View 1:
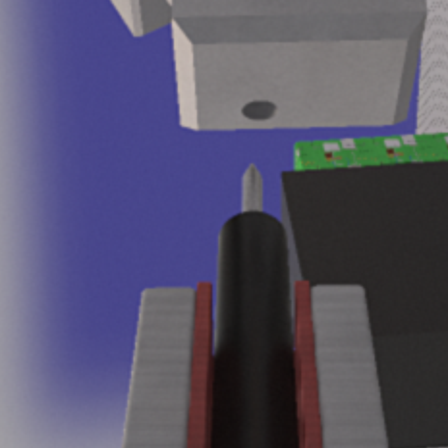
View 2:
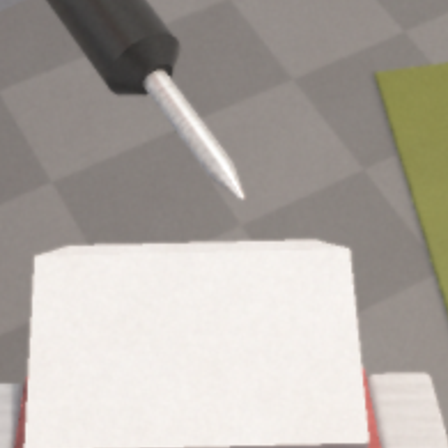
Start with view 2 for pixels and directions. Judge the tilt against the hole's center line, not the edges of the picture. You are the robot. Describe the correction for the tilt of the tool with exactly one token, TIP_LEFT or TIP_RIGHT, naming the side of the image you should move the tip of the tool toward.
TIP_LEFT

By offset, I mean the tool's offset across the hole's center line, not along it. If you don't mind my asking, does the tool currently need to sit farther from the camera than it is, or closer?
farther

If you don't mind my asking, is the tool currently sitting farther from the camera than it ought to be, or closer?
closer

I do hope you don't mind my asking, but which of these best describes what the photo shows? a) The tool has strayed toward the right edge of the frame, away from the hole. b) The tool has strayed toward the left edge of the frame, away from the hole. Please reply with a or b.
b

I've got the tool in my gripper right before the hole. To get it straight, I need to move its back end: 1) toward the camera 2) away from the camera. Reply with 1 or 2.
2

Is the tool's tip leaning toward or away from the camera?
It's leaning away from the camera.

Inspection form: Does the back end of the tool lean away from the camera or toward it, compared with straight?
The back end leans 3° toward the camera.
